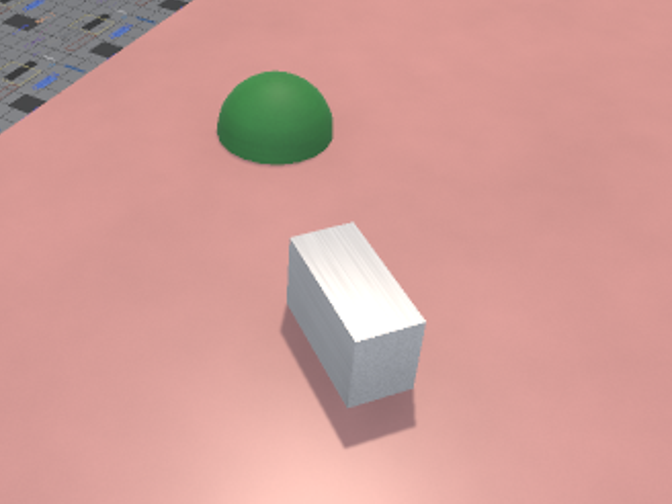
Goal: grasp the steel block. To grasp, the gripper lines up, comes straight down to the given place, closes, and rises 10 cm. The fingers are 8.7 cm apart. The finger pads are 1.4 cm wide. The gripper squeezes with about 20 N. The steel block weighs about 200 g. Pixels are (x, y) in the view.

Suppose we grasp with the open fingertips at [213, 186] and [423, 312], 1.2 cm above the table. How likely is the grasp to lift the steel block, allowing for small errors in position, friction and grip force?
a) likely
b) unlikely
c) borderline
b
